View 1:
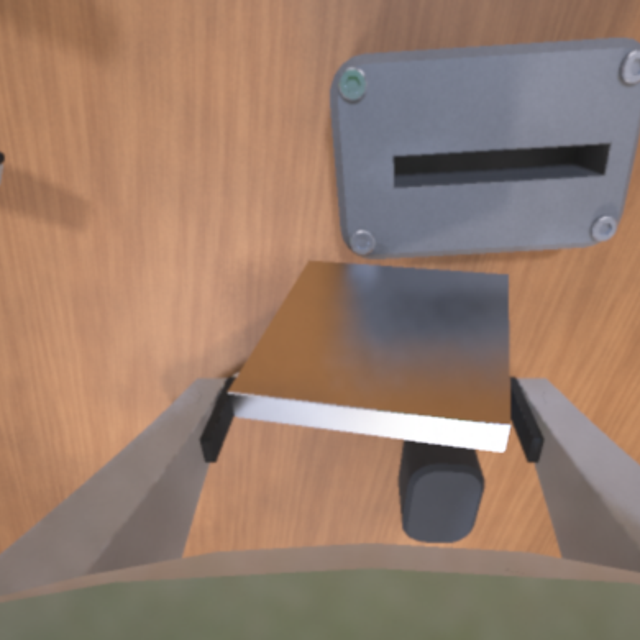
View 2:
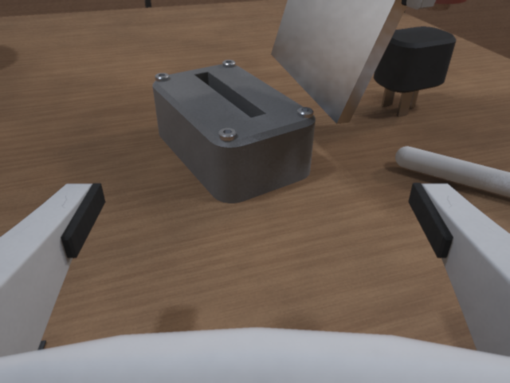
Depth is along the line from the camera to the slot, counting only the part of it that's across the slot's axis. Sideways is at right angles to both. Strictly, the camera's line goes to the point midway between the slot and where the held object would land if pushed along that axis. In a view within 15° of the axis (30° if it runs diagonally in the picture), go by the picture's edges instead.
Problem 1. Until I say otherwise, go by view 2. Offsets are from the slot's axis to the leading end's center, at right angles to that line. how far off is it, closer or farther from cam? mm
closer, 6 mm

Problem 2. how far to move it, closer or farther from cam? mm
farther, 6 mm

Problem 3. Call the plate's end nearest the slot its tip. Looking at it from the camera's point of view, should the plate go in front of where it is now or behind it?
behind

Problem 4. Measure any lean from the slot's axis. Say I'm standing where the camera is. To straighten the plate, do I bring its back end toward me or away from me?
Away

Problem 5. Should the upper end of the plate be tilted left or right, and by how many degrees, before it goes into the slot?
Left, 15 degrees

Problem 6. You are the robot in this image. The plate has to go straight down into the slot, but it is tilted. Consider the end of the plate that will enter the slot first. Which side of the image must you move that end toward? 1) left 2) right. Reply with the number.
2

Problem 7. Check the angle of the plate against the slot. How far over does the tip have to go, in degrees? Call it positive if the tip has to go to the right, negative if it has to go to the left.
+15°

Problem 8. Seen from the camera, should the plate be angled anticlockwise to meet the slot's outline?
Yes

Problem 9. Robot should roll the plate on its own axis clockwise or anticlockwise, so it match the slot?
anticlockwise

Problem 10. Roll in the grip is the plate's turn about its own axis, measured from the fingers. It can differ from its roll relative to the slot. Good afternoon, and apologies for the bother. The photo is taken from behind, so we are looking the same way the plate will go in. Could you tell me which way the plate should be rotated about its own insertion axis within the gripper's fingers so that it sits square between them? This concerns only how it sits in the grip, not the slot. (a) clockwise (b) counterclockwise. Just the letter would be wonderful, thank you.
a

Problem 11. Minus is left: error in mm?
33 mm

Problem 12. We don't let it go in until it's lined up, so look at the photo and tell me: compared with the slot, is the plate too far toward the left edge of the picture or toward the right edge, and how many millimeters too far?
Toward the right edge, 33 mm
